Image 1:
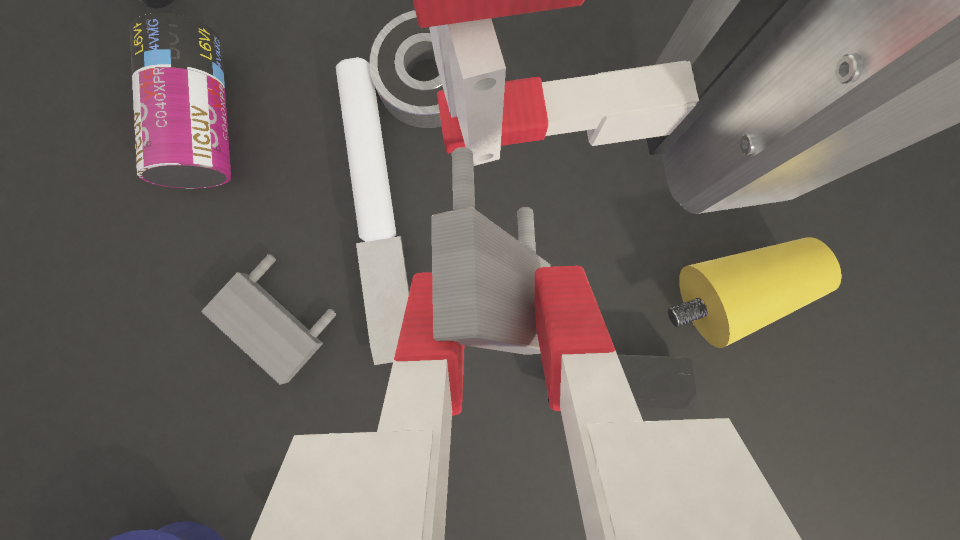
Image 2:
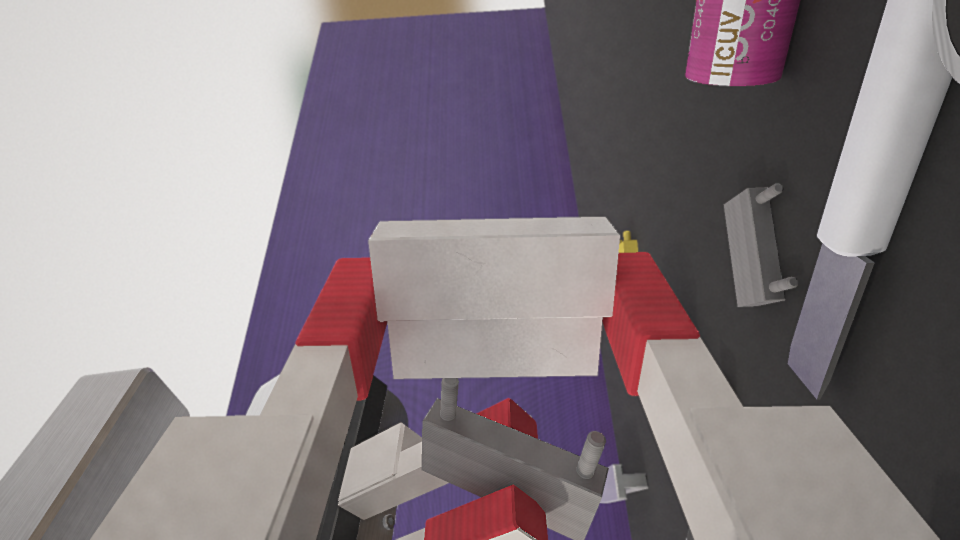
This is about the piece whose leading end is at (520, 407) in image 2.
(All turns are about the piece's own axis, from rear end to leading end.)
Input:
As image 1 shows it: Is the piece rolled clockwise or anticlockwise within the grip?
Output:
Anticlockwise
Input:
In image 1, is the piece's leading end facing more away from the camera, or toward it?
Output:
Away
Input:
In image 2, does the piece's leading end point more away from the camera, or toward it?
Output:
Toward
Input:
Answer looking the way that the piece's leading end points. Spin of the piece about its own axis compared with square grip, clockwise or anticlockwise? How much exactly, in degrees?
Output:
Anticlockwise, 22.8°
